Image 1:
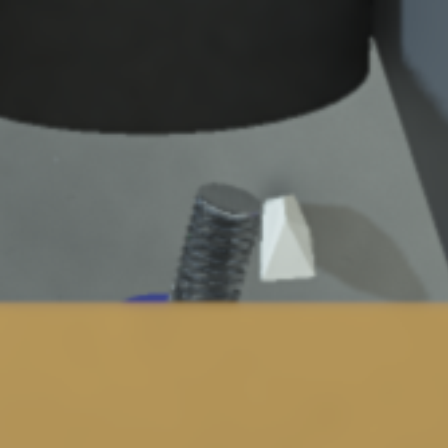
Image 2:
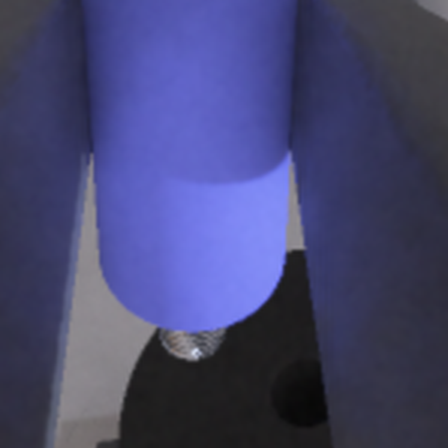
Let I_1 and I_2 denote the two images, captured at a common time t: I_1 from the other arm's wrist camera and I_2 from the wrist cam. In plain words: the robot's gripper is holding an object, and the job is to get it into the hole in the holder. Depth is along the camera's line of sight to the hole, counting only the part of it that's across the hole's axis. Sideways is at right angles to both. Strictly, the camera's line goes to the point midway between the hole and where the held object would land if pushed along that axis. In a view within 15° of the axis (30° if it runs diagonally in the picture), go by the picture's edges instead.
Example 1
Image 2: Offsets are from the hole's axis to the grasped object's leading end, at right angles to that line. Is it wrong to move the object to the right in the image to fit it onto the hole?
No

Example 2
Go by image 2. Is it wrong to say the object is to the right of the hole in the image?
Yes

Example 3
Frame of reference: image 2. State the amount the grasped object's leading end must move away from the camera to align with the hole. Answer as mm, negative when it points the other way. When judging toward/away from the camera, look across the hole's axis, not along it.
-3.9

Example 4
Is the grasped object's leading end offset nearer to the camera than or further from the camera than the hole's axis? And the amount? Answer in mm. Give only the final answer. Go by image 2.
further, 3.9 mm

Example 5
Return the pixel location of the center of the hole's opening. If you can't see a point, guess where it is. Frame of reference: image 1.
[138, 49]

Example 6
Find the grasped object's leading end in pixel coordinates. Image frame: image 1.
[230, 197]

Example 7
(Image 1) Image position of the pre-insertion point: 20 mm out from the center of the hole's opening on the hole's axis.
[139, 221]

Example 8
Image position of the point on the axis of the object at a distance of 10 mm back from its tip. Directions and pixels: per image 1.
[209, 278]

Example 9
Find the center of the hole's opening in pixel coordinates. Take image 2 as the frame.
[305, 390]

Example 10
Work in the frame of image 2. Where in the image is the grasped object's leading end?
[192, 331]

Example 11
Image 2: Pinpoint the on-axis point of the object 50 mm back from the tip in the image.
[190, 52]

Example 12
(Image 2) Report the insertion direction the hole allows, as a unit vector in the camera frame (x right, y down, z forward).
[0.24, 0.66, 0.71]

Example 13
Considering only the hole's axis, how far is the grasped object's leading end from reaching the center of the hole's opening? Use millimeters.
17.4 mm

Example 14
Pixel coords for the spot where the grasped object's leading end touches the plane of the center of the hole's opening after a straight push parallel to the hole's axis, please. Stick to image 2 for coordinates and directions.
[225, 396]

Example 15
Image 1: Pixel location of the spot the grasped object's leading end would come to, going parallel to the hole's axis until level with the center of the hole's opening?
[232, 48]

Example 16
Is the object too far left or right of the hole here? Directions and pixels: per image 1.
right
